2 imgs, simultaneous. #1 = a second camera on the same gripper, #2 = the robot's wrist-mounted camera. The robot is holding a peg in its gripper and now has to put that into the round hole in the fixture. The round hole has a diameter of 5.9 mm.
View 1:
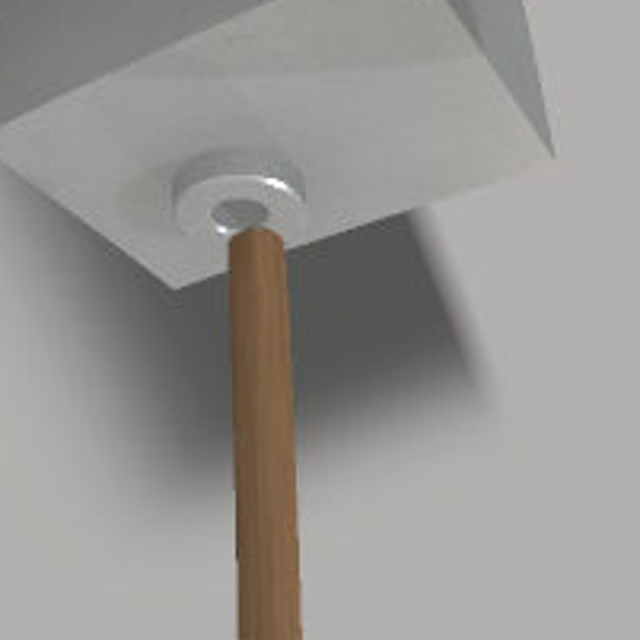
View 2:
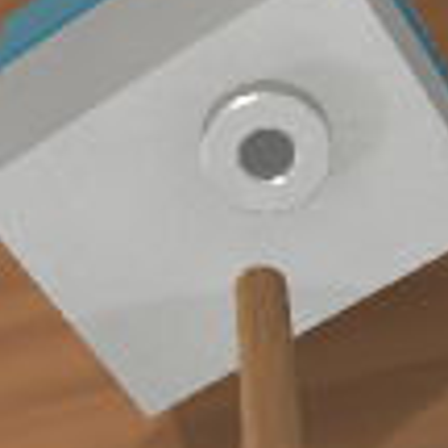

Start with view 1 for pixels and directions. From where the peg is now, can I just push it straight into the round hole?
No. Shift the peg 2 mm to the left and 10 mm away from the viewer. Then slide it straight in.

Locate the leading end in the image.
x=255, y=239

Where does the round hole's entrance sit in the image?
x=239, y=217

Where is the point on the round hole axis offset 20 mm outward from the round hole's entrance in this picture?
x=245, y=385

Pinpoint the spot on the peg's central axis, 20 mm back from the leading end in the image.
x=263, y=431

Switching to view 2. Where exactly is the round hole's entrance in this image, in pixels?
x=267, y=156

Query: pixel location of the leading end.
x=261, y=285

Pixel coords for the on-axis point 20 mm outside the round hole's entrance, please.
x=278, y=246

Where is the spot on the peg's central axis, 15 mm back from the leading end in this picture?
x=267, y=361

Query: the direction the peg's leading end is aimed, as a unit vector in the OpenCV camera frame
[0.04, -0.59, 0.81]

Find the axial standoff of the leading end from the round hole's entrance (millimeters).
10

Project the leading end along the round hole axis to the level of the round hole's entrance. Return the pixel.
x=257, y=241

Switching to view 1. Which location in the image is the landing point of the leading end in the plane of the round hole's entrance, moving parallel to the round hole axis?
x=252, y=159
